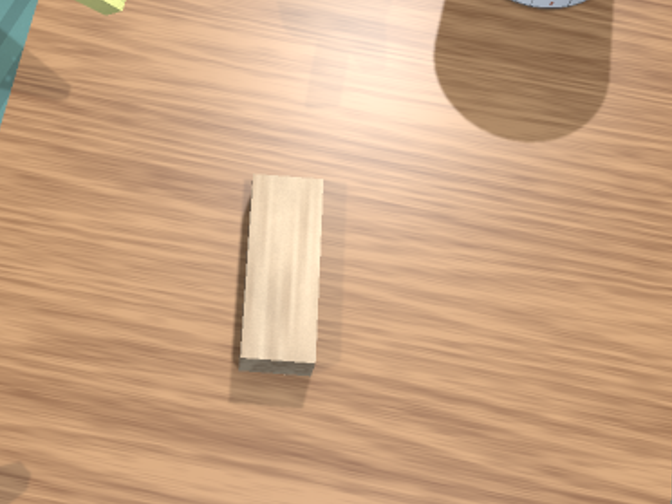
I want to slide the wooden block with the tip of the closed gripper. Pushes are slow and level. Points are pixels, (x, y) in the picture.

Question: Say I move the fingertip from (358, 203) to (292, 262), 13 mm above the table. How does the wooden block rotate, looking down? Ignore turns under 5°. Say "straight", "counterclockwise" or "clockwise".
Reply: counterclockwise
